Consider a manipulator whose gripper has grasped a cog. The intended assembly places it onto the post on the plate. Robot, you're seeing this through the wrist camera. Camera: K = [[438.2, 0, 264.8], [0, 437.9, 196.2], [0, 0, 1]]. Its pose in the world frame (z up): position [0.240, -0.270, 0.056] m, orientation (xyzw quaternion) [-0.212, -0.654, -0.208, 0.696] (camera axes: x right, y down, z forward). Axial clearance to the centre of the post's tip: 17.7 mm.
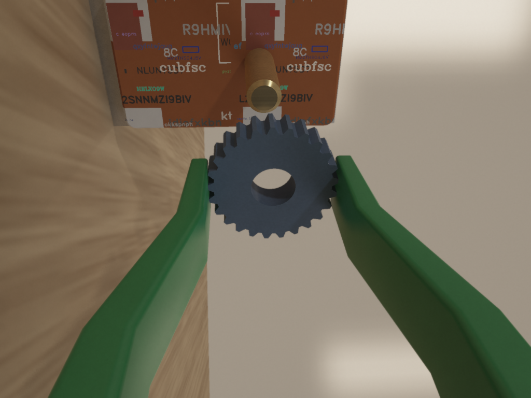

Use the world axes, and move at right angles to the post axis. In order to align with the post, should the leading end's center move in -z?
yes

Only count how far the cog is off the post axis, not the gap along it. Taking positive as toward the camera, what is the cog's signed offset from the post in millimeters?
-17.7 mm

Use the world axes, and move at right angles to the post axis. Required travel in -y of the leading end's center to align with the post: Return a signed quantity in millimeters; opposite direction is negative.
17.7

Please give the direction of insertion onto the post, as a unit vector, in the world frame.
[-1.00, 0.00, 0.00]

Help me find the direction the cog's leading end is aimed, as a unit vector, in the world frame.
[-1.00, -0.01, 0.00]
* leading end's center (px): (271,171)
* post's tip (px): (264,98)
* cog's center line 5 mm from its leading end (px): (272,179)
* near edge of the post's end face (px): (262,85)
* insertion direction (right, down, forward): [-0.06, -0.57, 0.82]
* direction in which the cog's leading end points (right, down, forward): [-0.06, -0.57, 0.82]
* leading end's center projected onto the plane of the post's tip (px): (267,145)
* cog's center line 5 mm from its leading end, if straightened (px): (272,179)
